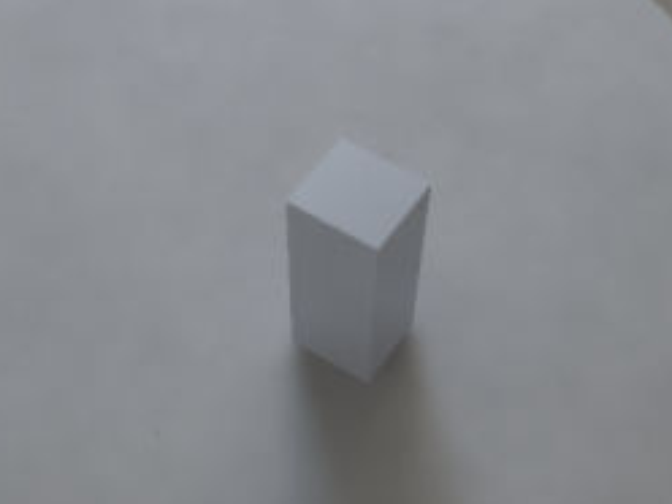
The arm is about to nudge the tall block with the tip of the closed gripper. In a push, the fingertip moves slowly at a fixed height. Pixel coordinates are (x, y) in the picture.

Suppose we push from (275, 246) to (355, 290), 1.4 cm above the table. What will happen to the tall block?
It slides, and turns clockwise by about 40° (seen from above).
